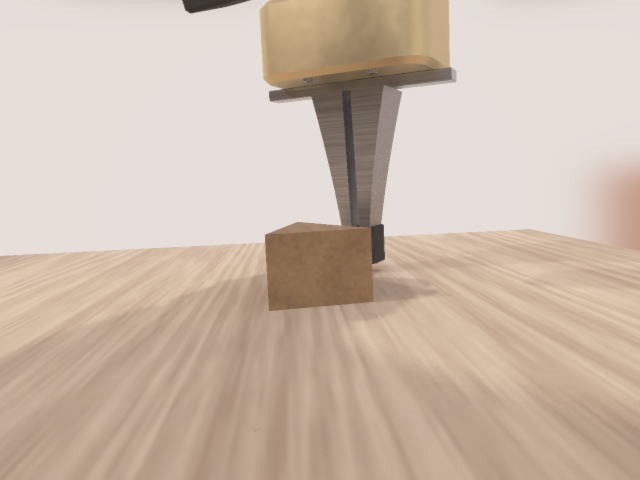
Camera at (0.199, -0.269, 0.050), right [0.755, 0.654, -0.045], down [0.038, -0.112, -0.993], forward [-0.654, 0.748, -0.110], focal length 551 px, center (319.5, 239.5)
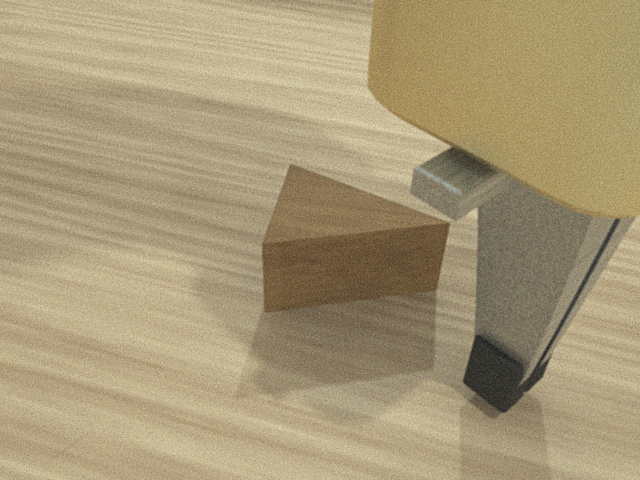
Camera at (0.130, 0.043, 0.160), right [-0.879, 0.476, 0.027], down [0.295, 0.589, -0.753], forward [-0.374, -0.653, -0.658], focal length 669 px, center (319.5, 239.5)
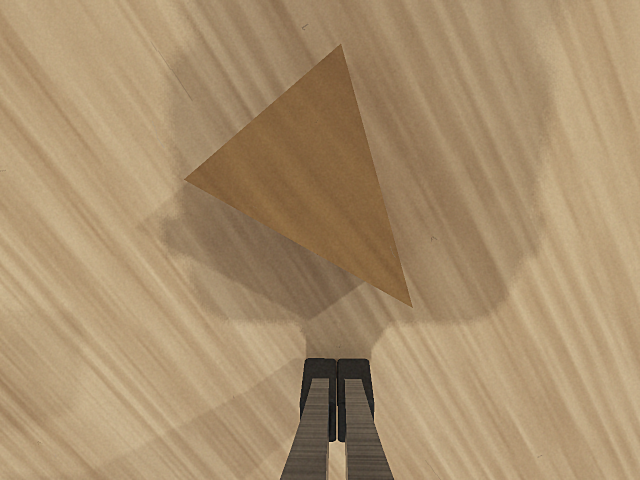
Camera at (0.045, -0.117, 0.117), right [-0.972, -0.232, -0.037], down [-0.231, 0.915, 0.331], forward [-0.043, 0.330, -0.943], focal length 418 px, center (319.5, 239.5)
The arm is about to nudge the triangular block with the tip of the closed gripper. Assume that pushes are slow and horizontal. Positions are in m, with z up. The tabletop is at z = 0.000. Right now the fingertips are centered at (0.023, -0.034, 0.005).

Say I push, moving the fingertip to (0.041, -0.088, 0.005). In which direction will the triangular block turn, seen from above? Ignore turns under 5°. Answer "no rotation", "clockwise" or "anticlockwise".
anticlockwise
